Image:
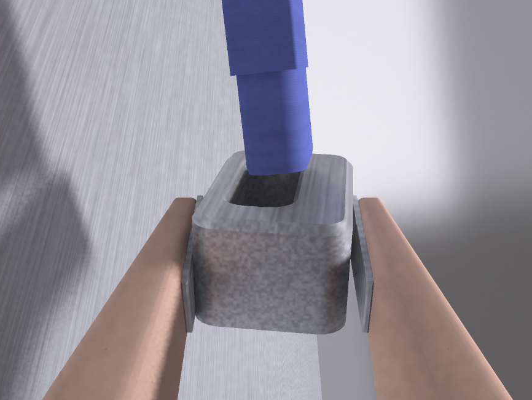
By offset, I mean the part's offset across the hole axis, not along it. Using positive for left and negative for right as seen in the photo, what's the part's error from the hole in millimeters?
-3.6 mm
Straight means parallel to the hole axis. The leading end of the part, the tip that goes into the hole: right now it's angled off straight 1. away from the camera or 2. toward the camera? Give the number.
2
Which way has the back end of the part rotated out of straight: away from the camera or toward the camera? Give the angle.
Away from the camera, 10°
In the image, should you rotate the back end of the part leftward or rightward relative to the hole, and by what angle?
Rightward, 7°
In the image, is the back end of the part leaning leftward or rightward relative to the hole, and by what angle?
Leftward, 7°
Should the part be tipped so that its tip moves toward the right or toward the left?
Its tip should move toward the left.
